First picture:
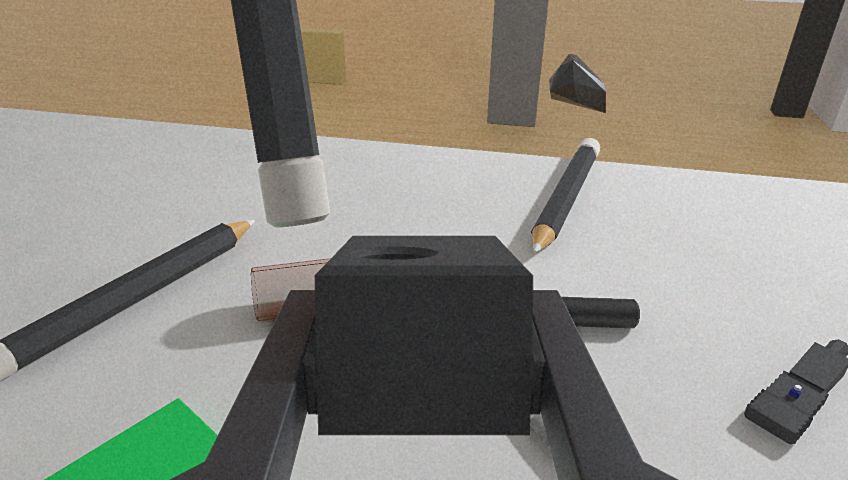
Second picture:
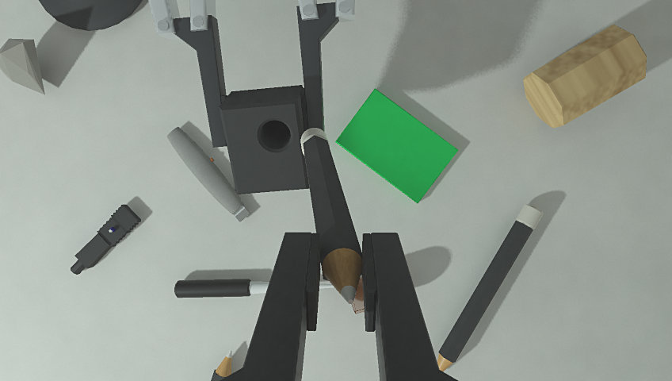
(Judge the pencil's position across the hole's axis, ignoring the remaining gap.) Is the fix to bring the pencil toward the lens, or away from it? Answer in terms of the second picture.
Away from the lens, 4.6 mm.
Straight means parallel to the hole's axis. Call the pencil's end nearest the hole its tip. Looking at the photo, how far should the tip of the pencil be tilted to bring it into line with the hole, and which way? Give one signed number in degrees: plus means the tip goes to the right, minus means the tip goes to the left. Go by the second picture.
6°
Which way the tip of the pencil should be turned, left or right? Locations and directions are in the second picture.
It should be turned to the right.
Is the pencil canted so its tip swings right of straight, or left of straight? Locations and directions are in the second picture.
Left
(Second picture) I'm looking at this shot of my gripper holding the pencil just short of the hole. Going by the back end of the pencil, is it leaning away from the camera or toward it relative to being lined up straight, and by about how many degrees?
Toward the camera, 4°
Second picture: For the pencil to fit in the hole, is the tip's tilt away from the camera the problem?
Yes
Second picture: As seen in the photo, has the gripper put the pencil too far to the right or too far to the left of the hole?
It has put it too far to the right.
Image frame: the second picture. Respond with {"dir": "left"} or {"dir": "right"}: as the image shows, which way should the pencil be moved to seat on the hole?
{"dir": "left"}
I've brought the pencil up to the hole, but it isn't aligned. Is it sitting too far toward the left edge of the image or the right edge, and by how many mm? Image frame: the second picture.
The right edge, 15.9 mm
